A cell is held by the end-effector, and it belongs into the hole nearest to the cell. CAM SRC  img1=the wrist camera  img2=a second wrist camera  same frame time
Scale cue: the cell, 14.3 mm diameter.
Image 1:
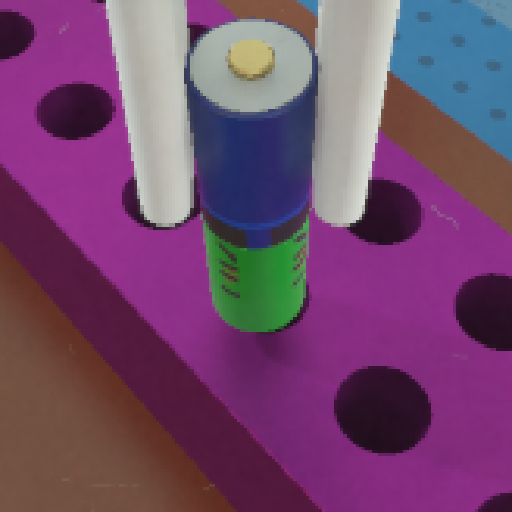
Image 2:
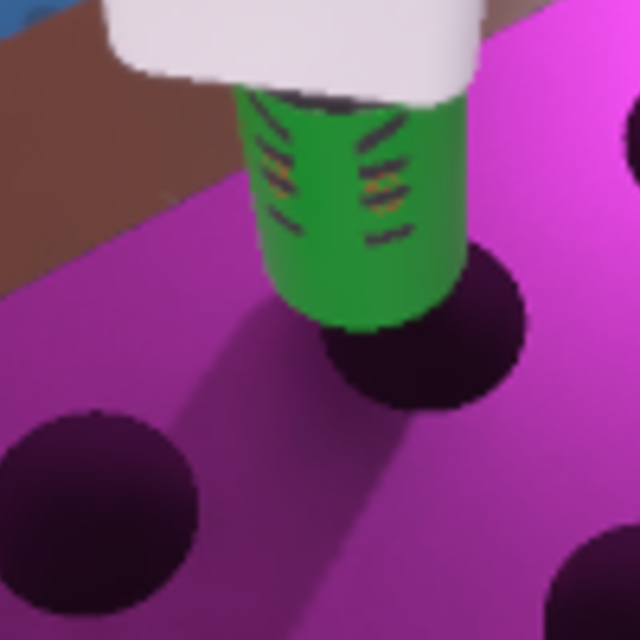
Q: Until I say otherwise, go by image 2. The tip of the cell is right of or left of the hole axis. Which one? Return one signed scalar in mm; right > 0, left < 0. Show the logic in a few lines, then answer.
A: Tip at [364, 242], hole at [422, 318]
Gap along the axis ≈ 7.6 mm
Pushed straight in, it lands at [362, 294]
Its miss has a component of 61.3 px left
Scale that way ≈ 13.89 px/mm
Offset = 61.3 / 13.89 = 4.4 mm
Final answer: -4.4
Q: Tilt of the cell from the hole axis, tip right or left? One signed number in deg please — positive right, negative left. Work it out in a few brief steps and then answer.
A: Tip at [364, 242]
10 mm back along its center line: [357, 158]
If it were straight, that would be at [367, 164]
The difference has a component of 10.2 px left
At about 15.49 px/mm, that's 10.2 / 15.49 = 0.7 mm
Its upper end leans asin(0.7 / 10) = 4° that way, so its tip points right
Final answer: 4
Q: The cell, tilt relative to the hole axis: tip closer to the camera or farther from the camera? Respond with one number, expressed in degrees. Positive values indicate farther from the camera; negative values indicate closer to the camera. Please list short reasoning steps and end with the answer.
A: If it were straight, the cell would be seen about 30° from end-on
It's seen about 33° from end-on
Its upper end leans 33 - 30 = 3° farther from the camera, so its tip points closer to the camera
Final answer: -3
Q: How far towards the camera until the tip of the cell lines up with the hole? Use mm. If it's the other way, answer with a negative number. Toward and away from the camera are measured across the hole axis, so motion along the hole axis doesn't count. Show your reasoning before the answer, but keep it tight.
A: Image 2: tip at [364, 242], hole at [422, 318]
Image 1: tip at [258, 292], hole at [264, 294]
Let g be the gap along the axis, d the offset away from image 2's camera, and s the offset to the right in image 2
s ≈ -4.4 mm
In image 2 it looks 4.9 mm out along the axis: 0.46 g + 0.89 d + 0.03 s = 4.9
In image 1 it looks 0.2 mm out along the axis: 0.54 g - 0.11 d + 0.84 s = 0.2
Solving: g = 7.6 mm, d = 1.7 mm
Final answer: 1.7
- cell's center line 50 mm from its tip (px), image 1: [251, 64]
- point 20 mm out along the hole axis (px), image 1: [269, 221]
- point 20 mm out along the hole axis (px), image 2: [436, 171]
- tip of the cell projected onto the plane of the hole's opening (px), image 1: [256, 317]
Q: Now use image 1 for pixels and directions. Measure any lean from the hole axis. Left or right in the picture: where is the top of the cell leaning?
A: Left
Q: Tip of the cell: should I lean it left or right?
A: Left.
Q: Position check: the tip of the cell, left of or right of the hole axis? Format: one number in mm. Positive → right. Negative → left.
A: -1.1
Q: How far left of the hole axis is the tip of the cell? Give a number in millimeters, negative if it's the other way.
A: 1.1
